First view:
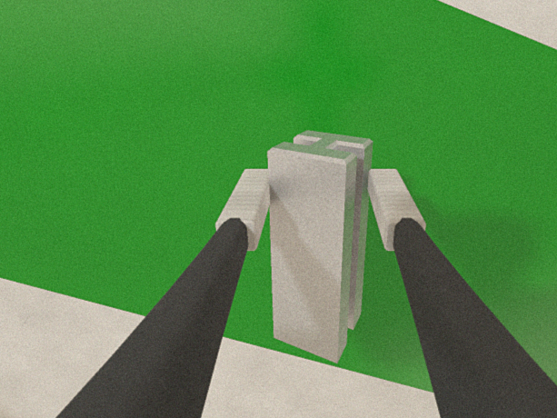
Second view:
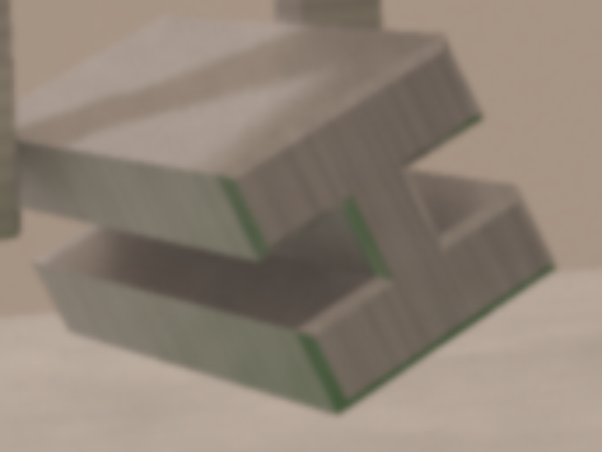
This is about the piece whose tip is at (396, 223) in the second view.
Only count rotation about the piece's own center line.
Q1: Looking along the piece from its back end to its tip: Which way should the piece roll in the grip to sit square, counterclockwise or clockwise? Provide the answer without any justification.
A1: Counterclockwise

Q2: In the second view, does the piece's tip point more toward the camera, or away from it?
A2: Toward

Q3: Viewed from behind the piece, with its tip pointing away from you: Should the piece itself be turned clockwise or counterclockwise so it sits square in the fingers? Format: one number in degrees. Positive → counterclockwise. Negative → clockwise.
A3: 25
